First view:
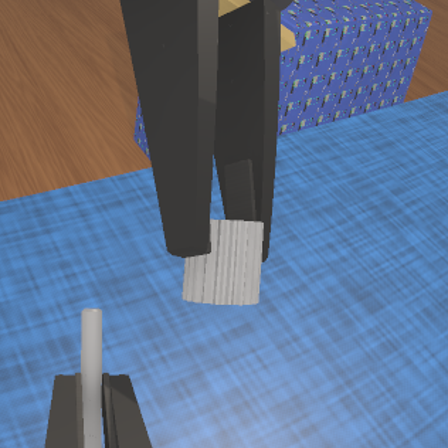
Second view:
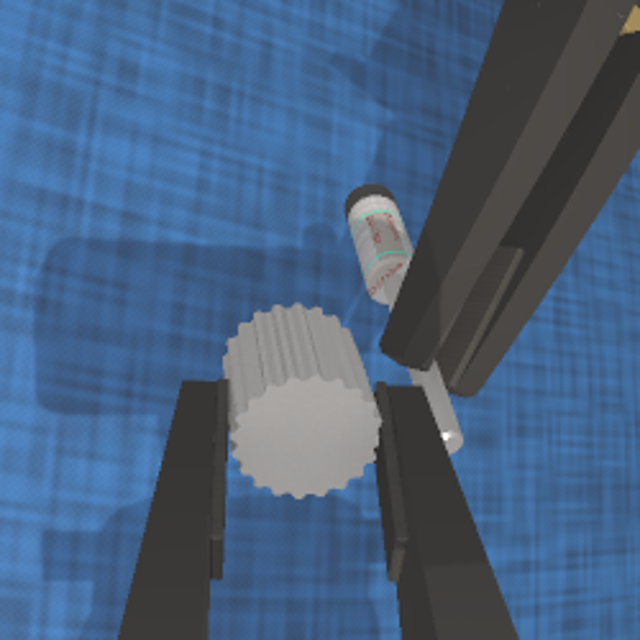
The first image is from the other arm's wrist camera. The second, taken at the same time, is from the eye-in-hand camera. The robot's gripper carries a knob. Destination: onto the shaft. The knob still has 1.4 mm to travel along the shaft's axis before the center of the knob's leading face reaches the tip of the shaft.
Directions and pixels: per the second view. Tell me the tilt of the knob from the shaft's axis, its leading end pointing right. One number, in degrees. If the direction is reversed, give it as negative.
-3
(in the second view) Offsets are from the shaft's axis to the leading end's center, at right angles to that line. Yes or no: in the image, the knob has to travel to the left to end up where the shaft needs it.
No
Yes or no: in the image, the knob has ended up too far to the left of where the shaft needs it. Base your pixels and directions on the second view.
Yes
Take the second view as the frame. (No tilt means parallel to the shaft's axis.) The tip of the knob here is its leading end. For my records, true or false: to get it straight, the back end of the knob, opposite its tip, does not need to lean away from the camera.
False
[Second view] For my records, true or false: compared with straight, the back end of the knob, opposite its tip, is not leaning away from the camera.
True
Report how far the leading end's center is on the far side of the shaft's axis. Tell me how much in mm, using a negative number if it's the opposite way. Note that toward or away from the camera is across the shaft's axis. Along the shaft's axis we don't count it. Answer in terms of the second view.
-26.0
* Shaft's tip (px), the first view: [91, 308]
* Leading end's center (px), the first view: [220, 300]
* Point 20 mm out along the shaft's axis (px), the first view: [92, 229]
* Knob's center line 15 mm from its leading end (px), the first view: [224, 243]
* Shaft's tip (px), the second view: [448, 446]
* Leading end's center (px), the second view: [290, 362]
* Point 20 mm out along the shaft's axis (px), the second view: [477, 531]
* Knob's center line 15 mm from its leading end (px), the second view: [302, 416]
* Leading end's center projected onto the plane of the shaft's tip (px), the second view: [289, 356]
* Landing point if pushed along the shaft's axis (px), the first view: [220, 306]
